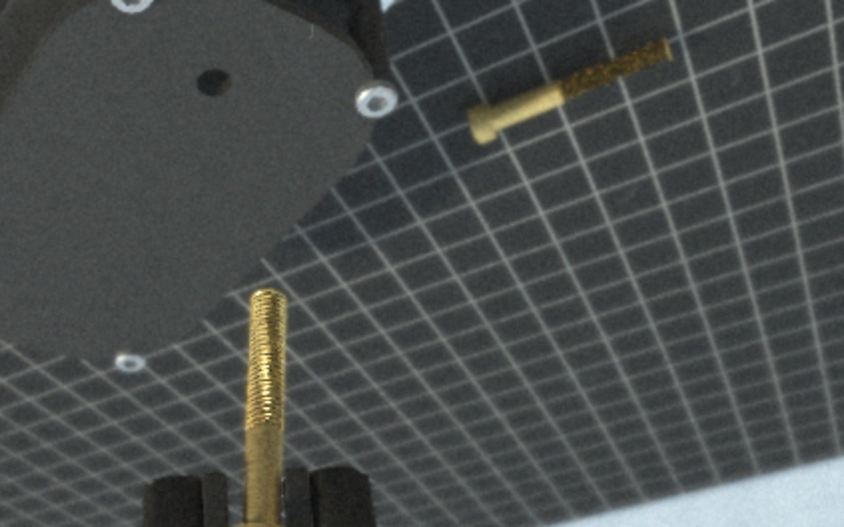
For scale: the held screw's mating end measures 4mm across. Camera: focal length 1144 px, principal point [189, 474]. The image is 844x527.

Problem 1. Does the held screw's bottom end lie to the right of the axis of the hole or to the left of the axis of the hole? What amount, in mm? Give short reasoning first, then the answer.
Tip at [268, 299], hole at [214, 83]
Gap along the axis ≈ 35.5 mm
Pushed straight in, it lands at [250, 63]
Its miss has a component of 37.6 px to the right
Scale that way ≈ 8.02 px/mm
Offset = 37.6 / 8.02 = 4.7 mm
So: 4.7 mm right
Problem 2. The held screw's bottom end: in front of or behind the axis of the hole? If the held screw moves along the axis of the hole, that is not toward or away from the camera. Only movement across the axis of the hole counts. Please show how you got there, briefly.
Tip at [268, 299], hole at [214, 83]
Gap along the axis ≈ 35.5 mm
Pushed straight in, it lands at [250, 63]
Its miss has a component of 16.0 px toward the viewer
Scale that way ≈ 6.11 px/mm
Offset = 16.0 / 6.11 = 2.6 mm
So: In front
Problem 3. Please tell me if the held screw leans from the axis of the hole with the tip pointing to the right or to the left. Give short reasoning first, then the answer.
Tip at [268, 299]
20 mm back along its center line: [263, 461]
If it were straight, that would be at [281, 460]
The difference has a component of 17.5 px to the left
At about 9.84 px/mm, that's 17.5 / 9.84 = 1.8 mm
Its tail end leans asin(1.8 / 20) = 5° that way, so its tip points to the right
So: Right
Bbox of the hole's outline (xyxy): [196, 69, 232, 96]
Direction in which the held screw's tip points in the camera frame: [0.06, -0.89, 0.44]
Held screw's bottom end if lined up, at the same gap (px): [227, 316]
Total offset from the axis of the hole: 5.4 mm
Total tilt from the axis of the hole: 5°
